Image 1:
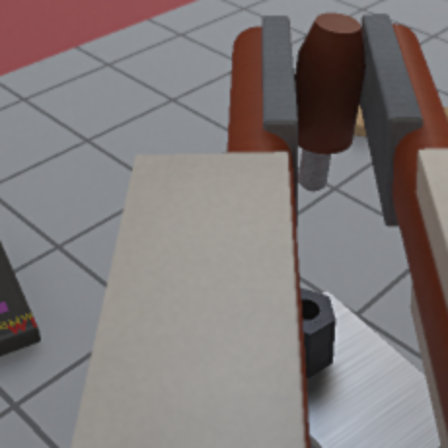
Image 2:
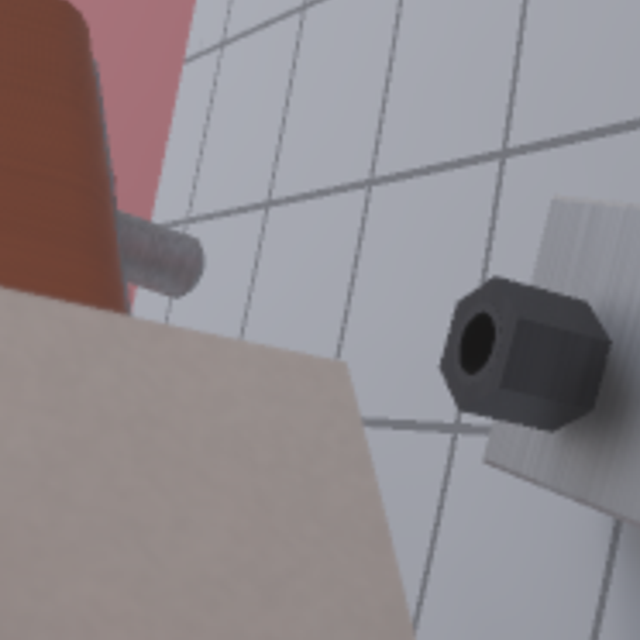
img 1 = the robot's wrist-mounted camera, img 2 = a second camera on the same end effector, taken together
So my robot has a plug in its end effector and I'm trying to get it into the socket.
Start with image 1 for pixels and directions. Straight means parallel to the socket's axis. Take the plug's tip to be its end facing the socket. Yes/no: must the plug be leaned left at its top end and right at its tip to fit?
yes

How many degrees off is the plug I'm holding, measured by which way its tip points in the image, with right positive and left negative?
-5°
